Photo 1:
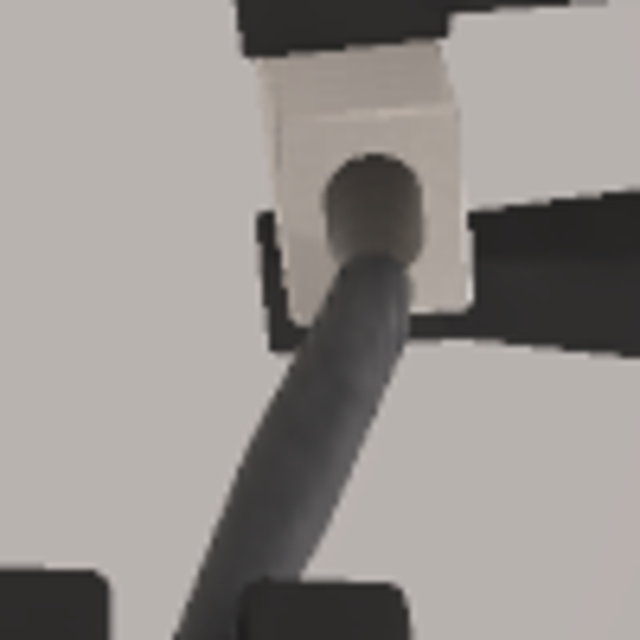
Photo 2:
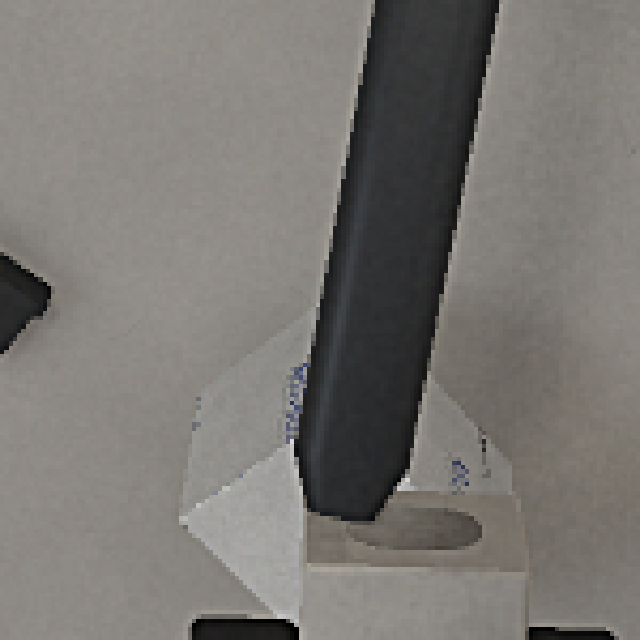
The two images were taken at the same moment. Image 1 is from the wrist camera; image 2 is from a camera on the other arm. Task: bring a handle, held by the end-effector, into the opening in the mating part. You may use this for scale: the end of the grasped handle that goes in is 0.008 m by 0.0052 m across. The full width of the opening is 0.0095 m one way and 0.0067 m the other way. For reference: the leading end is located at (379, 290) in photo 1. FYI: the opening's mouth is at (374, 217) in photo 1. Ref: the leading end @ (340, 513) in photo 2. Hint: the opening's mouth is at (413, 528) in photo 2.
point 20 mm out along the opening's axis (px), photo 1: (401, 343)
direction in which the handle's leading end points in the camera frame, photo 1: [0.32, -0.28, 0.91]
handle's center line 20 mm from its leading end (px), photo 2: (393, 229)
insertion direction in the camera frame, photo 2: [0.01, 0.90, 0.43]
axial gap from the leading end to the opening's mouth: 1 mm
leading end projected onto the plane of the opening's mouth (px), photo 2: (339, 525)
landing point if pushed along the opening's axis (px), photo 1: (378, 285)
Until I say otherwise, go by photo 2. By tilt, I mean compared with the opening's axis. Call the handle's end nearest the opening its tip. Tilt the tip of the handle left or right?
Right
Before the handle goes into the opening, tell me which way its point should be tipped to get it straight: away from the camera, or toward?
Away
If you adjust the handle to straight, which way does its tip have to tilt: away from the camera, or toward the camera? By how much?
Away from the camera, 12 degrees
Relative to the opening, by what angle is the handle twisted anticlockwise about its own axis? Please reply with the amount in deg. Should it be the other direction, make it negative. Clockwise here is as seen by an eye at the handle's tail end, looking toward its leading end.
-8
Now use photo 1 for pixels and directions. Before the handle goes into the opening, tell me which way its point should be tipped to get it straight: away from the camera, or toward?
Toward
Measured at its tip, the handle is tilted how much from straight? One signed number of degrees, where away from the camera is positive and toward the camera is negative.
+10°
